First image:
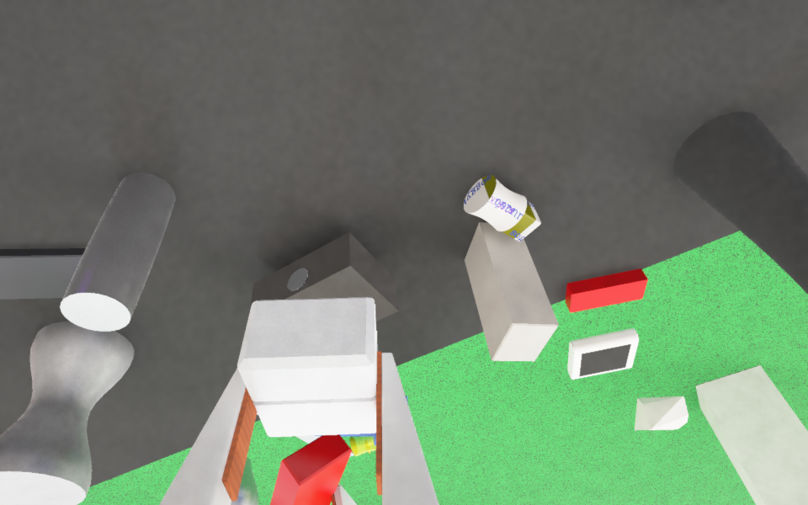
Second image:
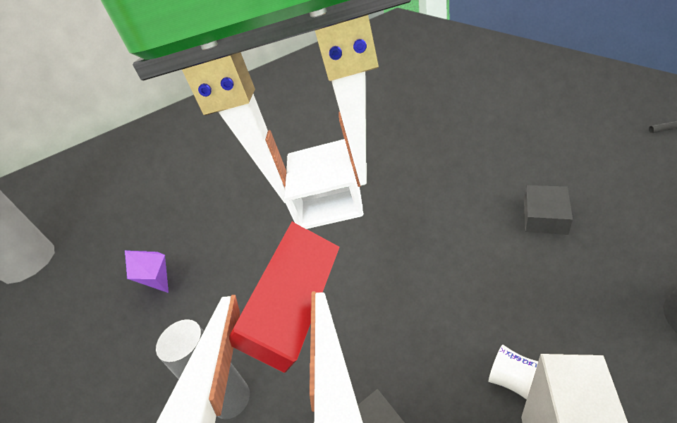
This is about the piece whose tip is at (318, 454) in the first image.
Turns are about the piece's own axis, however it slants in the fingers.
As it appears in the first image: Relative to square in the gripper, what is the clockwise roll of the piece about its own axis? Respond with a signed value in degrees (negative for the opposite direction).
-27
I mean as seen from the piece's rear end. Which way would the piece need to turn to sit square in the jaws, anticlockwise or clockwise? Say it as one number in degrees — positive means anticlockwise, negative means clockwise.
27
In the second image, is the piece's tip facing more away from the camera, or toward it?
away
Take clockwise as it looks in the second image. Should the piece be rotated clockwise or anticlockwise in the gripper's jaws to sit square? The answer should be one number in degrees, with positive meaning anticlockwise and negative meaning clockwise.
27
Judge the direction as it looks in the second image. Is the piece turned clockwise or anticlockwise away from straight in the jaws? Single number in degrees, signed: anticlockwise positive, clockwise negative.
-27
